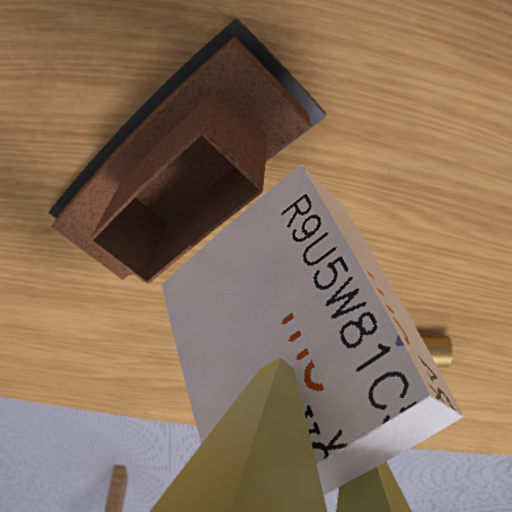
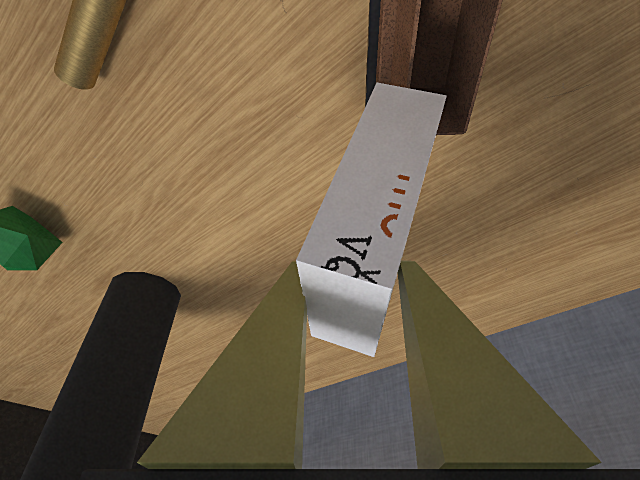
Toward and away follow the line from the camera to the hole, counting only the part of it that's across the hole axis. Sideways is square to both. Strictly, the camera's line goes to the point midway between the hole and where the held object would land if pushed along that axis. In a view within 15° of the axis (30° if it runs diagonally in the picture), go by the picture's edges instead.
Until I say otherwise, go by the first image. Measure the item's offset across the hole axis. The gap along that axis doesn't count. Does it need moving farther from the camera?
Yes.
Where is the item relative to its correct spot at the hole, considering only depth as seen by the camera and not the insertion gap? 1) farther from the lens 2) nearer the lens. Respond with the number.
2
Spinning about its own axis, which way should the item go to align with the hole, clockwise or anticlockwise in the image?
It should go anticlockwise.
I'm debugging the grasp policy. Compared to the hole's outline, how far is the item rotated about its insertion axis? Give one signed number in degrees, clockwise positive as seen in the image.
2°
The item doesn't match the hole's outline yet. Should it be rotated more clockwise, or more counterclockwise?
It should be rotated more counterclockwise.
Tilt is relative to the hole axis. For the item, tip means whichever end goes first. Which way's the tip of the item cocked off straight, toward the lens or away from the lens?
Toward
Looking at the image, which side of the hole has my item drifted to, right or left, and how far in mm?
Right, 26.6 mm
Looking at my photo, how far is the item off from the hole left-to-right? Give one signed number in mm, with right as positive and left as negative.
+26.6 mm
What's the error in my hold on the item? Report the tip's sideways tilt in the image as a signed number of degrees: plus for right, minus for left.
-21°
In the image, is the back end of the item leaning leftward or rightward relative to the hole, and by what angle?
Rightward, 21°
